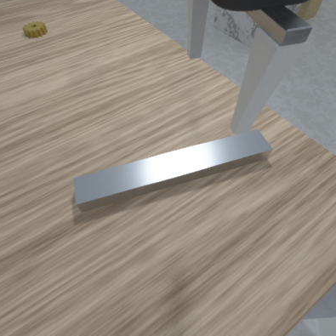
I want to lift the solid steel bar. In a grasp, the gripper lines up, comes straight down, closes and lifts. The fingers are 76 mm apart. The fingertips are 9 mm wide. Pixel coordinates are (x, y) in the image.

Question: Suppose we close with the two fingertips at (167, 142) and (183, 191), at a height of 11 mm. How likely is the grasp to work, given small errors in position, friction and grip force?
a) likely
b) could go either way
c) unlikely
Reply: a
